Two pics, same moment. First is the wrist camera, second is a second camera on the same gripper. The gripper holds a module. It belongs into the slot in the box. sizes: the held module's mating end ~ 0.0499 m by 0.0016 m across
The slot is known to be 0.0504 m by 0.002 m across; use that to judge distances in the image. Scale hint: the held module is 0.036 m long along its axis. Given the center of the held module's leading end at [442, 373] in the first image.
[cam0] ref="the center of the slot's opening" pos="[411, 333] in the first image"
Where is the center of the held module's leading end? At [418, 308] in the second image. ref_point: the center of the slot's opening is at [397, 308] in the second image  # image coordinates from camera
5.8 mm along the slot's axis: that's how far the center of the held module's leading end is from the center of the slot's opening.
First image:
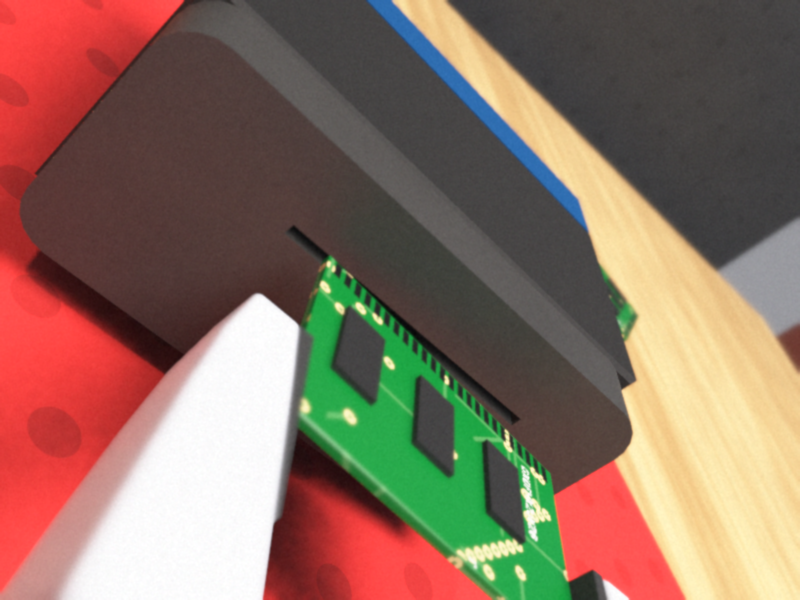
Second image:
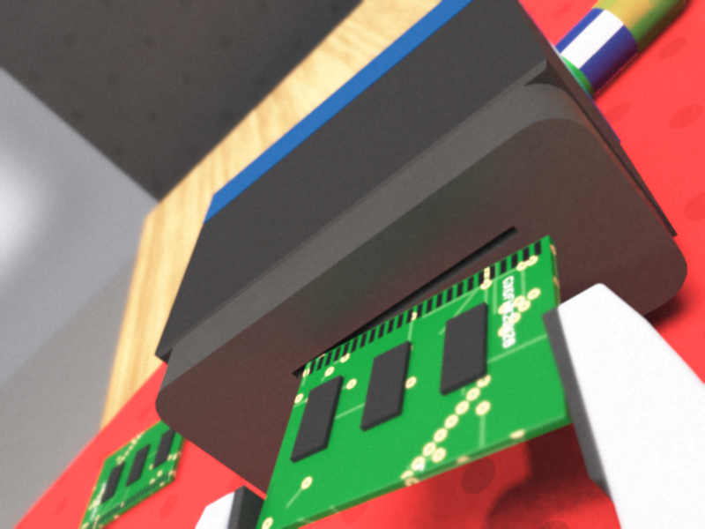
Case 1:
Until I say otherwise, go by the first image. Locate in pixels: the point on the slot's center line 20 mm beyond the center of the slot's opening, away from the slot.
[409, 423]
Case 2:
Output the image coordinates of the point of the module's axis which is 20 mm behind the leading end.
[441, 455]
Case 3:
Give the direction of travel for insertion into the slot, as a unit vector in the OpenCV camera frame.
[0.03, -0.57, 0.82]
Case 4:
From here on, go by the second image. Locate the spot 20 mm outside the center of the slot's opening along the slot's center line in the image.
[400, 388]
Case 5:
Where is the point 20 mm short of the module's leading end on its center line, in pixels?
[406, 395]
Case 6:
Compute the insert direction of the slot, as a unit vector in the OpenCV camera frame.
[0.03, -0.57, 0.82]
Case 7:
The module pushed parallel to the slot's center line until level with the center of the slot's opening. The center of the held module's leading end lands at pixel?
[417, 287]
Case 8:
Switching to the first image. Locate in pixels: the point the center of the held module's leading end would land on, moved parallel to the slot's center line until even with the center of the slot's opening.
[442, 349]
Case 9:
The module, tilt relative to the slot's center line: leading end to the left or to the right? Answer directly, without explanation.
right
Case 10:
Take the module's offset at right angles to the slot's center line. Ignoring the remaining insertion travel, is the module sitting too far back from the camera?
Yes.
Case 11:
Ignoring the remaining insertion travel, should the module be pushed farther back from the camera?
No.
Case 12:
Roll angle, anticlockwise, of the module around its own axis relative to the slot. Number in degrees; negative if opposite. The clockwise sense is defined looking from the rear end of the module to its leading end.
-1.4
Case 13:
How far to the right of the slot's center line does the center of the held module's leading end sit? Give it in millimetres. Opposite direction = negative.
+5
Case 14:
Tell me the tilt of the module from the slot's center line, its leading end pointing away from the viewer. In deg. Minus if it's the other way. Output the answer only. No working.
+7.8
